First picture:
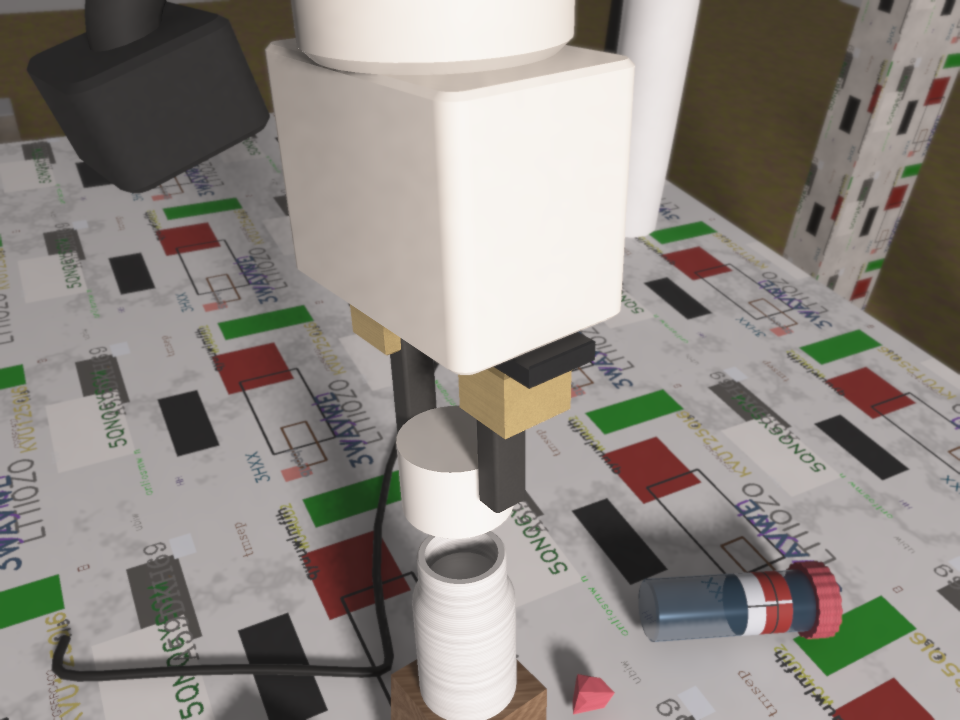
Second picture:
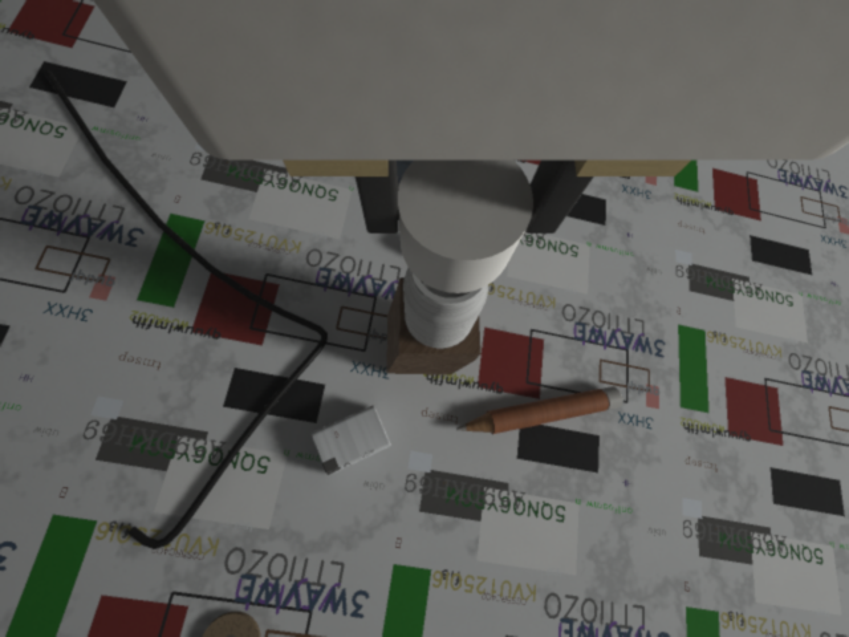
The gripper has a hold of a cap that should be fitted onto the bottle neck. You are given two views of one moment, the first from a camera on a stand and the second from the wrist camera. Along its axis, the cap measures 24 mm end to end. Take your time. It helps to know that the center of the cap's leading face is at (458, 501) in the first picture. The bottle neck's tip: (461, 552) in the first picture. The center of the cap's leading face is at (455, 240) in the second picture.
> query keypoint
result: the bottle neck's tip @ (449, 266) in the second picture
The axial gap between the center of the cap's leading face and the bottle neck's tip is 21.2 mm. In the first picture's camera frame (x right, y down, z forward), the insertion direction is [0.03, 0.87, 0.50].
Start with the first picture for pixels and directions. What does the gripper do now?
It's lined up and straight, so push it straight on.
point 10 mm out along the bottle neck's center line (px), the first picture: (460, 529)
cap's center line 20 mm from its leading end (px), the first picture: (455, 448)
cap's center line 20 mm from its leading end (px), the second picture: (463, 206)
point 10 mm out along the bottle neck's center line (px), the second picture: (452, 255)
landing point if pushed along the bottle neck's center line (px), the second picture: (449, 267)
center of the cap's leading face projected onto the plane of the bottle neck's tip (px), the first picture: (460, 553)
